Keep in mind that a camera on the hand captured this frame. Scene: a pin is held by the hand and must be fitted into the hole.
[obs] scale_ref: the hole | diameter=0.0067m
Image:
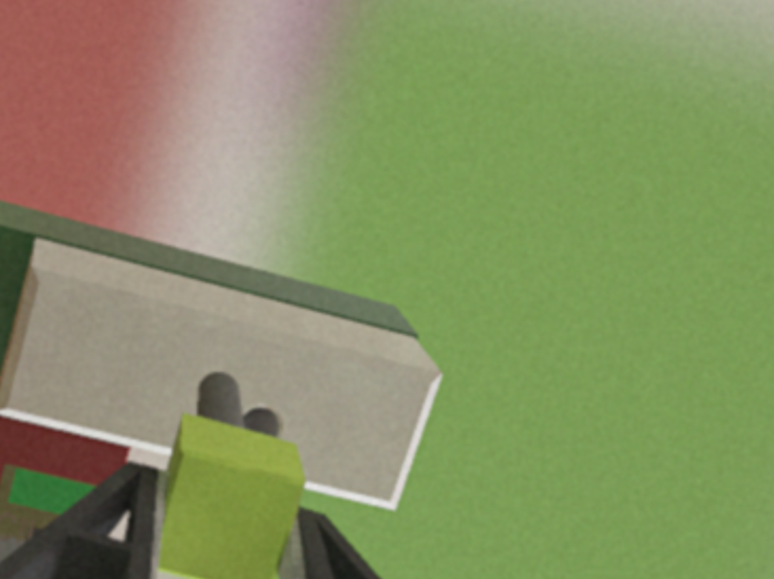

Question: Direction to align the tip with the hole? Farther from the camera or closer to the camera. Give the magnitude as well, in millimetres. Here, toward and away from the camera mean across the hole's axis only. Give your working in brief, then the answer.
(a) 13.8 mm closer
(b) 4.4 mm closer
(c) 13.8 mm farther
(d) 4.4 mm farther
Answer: Tip at [218, 391], hole at [259, 427]
Gap along the axis ≈ 17.1 mm
Pushed straight in, it lands at [209, 358]
Its miss has a component of 80.6 px closer to the camera
Scale that way ≈ 5.83 px/mm
Offset = 80.6 / 5.83 = 13.8 mm
Answer: c
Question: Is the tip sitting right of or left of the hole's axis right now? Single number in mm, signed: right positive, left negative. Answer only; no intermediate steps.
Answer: -4.5
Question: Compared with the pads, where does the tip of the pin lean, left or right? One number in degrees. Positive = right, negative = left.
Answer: 0
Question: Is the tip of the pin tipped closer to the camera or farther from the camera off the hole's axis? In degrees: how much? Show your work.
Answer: Tip at [218, 391]
50 mm back along its center line: [223, 482]
If it were straight, that would be at [255, 520]
The difference has a component of 45.3 px closer to the camera
At about 7.87 px/mm, that's 45.3 / 7.87 = 5.8 mm
Its tail end leans asin(5.8 / 50) = 7° that way, so its tip points farther from the camera
Answer: 7 deg farther
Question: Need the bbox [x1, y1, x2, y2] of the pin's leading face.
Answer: [202, 376, 234, 406]
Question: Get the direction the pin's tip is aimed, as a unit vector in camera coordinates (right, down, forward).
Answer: [-0.01, -0.22, 0.98]
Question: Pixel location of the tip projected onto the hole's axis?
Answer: [272, 464]
